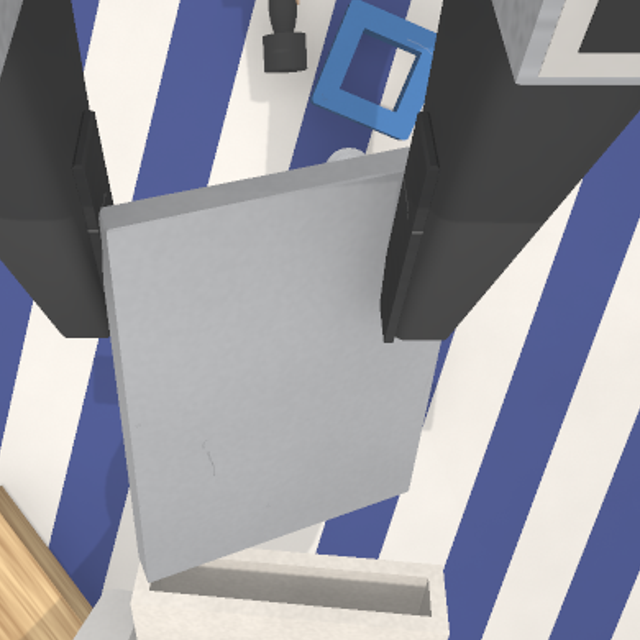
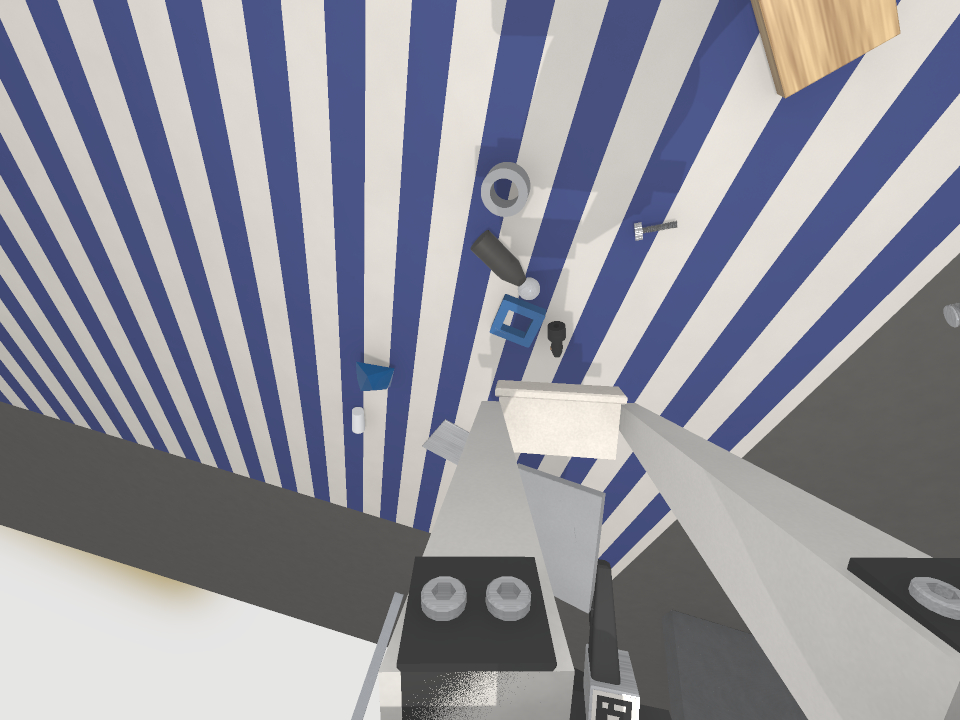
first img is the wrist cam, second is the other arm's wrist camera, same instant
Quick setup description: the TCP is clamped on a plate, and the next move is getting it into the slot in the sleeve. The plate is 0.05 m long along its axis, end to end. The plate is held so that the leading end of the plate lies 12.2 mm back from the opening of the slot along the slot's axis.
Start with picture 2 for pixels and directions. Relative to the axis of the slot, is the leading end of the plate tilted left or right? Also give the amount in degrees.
Right, 1°

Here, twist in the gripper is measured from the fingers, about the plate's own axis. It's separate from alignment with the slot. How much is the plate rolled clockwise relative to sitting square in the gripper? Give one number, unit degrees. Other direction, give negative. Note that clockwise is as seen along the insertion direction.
-24

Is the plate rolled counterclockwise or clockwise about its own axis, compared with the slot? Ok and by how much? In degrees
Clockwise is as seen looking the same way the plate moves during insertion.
Counterclockwise, 28°

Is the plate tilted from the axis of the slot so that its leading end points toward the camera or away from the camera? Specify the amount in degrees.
Toward, 2°

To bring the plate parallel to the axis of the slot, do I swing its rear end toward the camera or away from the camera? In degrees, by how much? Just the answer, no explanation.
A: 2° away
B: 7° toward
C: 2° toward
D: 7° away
C

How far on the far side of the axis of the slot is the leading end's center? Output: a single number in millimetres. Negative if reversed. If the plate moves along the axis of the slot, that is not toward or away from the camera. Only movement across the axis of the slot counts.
1.3

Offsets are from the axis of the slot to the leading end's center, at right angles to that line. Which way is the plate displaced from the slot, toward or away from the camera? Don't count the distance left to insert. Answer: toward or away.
away

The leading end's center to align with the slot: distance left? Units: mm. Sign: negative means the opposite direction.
1.7

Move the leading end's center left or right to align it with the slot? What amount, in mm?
Left, 1.7 mm
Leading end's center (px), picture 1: (279, 523)
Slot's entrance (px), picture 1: (289, 584)
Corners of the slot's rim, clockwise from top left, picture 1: (156, 553), (428, 577), (431, 616), (148, 590)
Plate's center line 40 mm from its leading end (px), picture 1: (293, 269)
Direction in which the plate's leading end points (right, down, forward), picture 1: [-0.01, 0.78, 0.62]
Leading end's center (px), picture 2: (557, 479)
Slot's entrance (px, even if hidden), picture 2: (554, 449)
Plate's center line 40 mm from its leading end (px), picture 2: (549, 568)
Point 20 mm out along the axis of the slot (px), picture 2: (551, 498)
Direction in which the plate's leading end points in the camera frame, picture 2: [0.03, -0.97, -0.24]
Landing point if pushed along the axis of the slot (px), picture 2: (559, 448)
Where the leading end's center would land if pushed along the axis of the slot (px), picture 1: (276, 575)
